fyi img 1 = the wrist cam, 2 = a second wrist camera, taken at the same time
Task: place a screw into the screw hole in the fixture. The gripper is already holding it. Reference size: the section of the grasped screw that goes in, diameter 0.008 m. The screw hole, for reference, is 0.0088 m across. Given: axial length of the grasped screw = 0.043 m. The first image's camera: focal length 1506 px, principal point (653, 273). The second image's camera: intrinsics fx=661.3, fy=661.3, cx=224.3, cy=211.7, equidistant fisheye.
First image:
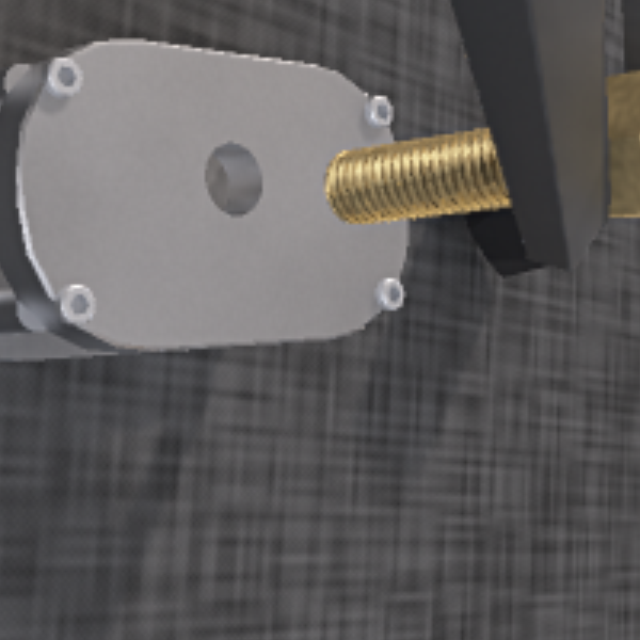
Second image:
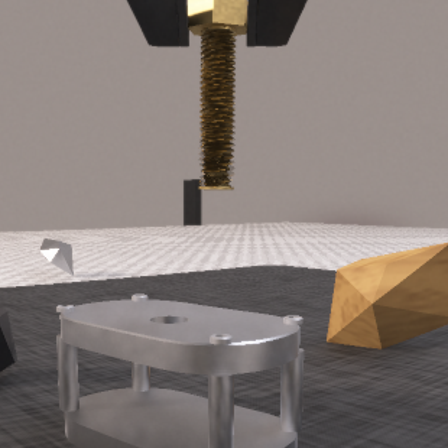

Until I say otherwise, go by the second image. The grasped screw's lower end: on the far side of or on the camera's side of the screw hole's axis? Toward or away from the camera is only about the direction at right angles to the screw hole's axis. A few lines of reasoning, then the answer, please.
The second image: leading end at (216, 189), screw hole at (169, 319)
The first image: leading end at (350, 188), screw hole at (234, 179)
Let g be the gap along the axis, d the offset away from the second image's camera, and s the offset to the right in the second image
s ≈ 10.3 mm
In the second image it looks 27.7 mm out along the axis: 0.98 g + 0.19 d - 0.01 s = 27.7
In the first image it looks 2.8 mm across the axis (down is positive): 0.84 d + 0.54 s = 2.8
Solving: g = 29.0 mm, d = -3.3 mm
Answer: camera's side
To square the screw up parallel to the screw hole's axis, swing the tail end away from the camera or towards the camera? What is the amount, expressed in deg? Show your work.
If it were straight, the screw would be seen about 90° from end-on
It's seen about 90° from end-on
Its tail end leans 90 - 90 = 0°
Answer: 0°
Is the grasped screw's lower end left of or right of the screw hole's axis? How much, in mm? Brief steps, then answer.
Leading end at (216, 189), screw hole at (169, 319)
Gap along the axis ≈ 28.9 mm
Pushed straight in, it lands at (216, 322)
Its miss has a component of 46.8 px right
Scale that way ≈ 4.54 px/mm
Offset = 46.8 / 4.54 = 10.3 mm
Answer: right, 10.3 mm
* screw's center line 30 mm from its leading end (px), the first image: (580, 155)
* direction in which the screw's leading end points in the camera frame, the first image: [-0.83, 0.07, 0.56]
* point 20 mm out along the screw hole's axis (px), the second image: (169, 230)
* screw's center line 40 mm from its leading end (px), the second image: (218, 8)
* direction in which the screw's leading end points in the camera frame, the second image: [-0.01, 1.00, 0.03]
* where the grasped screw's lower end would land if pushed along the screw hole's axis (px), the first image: (169, 214)
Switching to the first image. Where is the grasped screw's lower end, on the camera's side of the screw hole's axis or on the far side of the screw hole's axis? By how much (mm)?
camera's side, 10.5 mm
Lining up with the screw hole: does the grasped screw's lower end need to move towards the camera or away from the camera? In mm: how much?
away, 10.5 mm
